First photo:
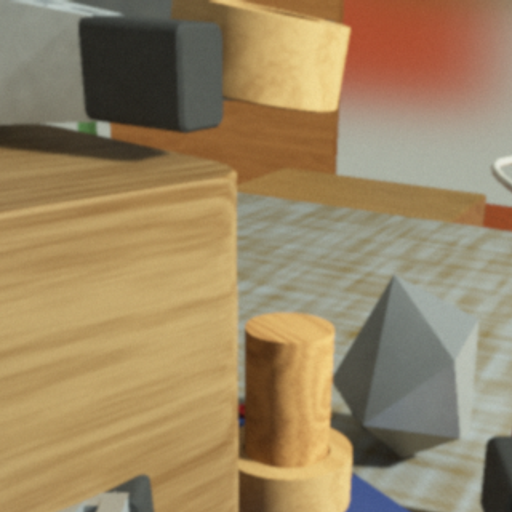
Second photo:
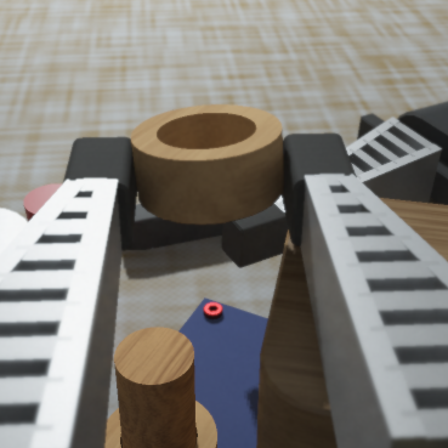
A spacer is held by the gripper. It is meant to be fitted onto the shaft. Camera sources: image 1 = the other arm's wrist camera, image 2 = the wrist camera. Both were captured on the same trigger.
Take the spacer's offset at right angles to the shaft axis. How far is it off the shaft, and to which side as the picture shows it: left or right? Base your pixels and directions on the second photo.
11.3 mm to the right
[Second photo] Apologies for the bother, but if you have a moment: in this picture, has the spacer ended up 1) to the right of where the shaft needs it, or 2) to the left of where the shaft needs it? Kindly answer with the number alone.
1
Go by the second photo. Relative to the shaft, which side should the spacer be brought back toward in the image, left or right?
Left
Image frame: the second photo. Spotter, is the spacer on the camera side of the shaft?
Yes
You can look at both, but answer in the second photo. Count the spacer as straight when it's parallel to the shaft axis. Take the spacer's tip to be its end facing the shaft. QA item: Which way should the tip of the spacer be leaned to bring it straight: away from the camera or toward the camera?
The tip should be leaned 7° away from the camera.
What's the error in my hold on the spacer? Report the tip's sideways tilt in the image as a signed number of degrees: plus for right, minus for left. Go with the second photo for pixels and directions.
3°
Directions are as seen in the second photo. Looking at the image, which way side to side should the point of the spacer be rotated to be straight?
Left
